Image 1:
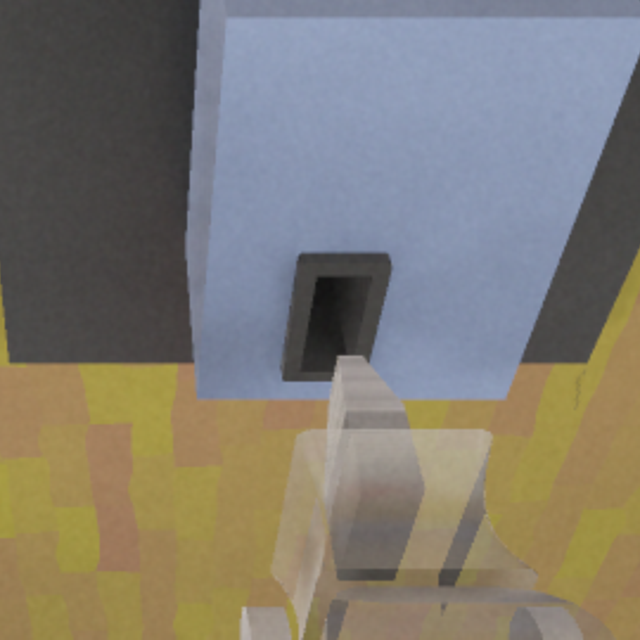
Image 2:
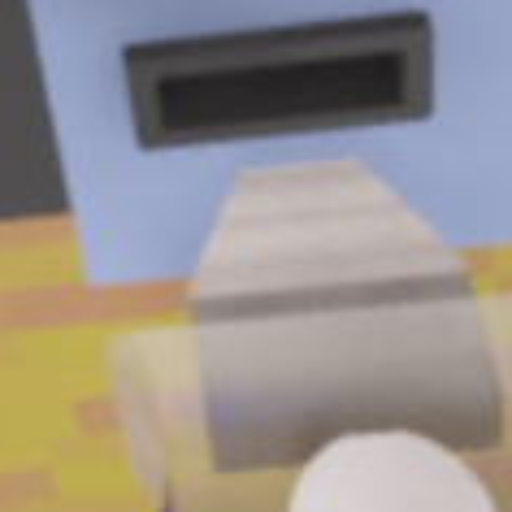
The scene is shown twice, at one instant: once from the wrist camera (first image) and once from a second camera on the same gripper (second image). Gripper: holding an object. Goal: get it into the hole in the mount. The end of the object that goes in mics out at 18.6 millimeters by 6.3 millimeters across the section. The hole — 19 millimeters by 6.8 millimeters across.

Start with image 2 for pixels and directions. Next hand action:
It's lined up and straight, so push it straight in.
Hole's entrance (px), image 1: (334,326)
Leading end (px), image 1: (345,377)
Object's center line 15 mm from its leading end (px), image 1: (370,494)
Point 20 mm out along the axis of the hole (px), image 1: (365,471)
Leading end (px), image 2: (299,176)
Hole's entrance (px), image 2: (281,92)
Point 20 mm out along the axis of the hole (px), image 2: (332,329)
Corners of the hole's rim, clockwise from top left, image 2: (154,78), (405,49), (405,105), (162,132)
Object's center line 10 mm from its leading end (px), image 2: (325,298)
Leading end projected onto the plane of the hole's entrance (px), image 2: (281,92)
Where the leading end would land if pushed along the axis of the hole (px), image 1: (334,326)
